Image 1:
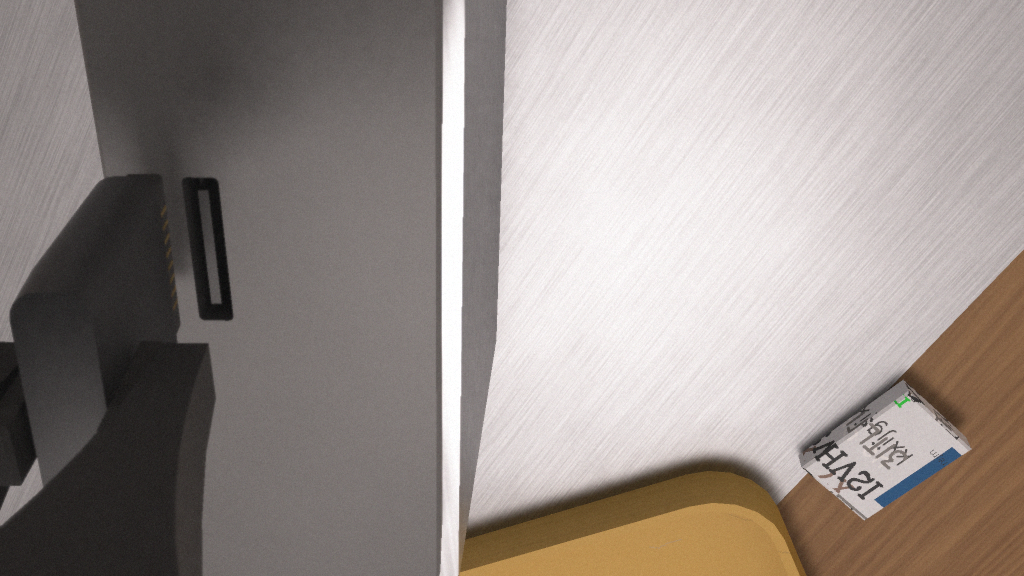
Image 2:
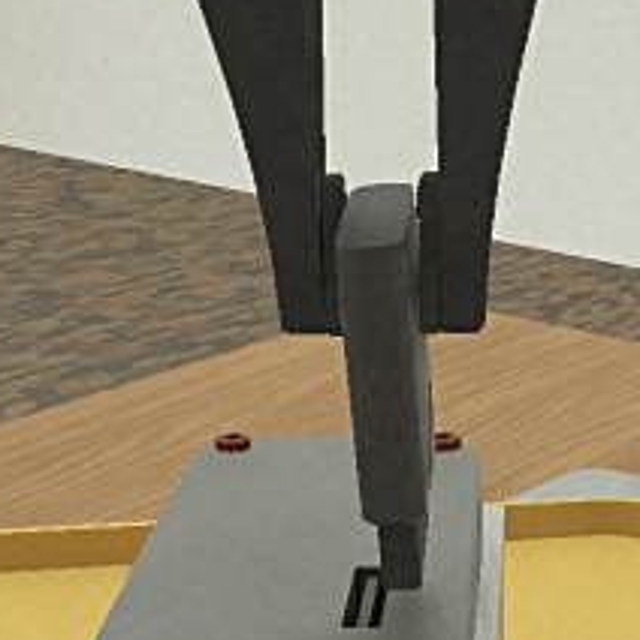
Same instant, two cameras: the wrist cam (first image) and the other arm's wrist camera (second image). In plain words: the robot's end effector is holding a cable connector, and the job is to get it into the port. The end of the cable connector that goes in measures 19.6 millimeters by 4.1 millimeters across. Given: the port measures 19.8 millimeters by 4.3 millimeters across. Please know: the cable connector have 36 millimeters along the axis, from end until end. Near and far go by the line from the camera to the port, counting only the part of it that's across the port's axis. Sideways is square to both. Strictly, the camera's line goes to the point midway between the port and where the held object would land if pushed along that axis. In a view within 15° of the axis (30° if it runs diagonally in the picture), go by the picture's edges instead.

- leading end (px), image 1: (154, 252)
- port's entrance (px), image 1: (208, 251)
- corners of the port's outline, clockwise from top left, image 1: (181, 177), (218, 177), (234, 320), (199, 320)
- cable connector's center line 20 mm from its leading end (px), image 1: (112, 333)
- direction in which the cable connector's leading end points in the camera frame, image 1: [-0.09, -0.43, 0.90]
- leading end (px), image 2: (407, 553)
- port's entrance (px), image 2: (367, 595)
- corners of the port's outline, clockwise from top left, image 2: (355, 566), (392, 566), (380, 628), (340, 628)
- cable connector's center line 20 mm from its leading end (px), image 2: (390, 371)
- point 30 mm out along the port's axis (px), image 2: (357, 318)
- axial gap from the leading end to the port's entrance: 6 mm
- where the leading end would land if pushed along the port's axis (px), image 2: (408, 604)
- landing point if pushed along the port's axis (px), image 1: (166, 230)
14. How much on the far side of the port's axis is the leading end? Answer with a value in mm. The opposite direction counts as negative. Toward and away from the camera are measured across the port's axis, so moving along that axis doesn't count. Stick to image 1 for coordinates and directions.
0
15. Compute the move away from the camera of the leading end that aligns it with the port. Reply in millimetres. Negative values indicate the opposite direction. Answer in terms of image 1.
0
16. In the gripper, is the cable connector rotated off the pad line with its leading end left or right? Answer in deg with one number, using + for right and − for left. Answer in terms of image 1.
-3
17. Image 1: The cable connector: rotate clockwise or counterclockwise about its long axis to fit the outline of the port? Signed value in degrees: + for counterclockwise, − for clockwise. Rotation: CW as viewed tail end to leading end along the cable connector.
0
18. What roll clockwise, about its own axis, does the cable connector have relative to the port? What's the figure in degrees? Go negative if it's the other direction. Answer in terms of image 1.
0
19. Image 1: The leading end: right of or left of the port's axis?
left
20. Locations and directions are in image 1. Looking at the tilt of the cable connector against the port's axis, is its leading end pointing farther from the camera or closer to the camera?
farther
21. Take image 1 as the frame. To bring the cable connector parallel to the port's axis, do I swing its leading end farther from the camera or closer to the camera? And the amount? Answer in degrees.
5° closer
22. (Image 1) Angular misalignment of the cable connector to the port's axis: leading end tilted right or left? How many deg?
1° left
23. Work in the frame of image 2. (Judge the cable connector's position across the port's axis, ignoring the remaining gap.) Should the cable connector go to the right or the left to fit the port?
It should go to the left.
